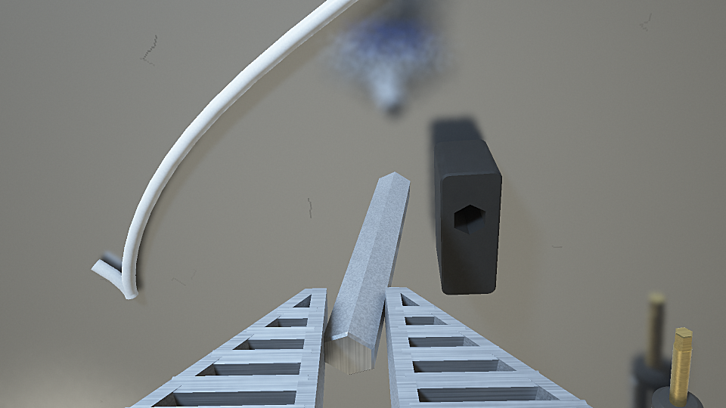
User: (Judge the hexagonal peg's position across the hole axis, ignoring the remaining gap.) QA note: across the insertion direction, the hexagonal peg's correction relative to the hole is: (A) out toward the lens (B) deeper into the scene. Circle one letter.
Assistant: B
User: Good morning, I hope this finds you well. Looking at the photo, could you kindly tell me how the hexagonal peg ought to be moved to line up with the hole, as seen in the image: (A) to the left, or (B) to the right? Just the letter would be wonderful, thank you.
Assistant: B
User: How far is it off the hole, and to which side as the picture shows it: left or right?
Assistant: 25 mm to the left
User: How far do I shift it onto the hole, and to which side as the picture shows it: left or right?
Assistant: 25 mm to the right
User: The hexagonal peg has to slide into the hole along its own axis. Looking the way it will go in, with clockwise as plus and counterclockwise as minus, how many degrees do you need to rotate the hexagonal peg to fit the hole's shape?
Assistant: -5.6°
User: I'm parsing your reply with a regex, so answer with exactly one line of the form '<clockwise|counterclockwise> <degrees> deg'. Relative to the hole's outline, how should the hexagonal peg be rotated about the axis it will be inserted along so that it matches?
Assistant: counterclockwise 5.6 deg
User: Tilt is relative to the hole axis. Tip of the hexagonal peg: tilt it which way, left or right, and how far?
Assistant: 6.9° to the left
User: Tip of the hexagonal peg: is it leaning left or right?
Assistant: Right.
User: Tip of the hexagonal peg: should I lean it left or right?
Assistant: Left.
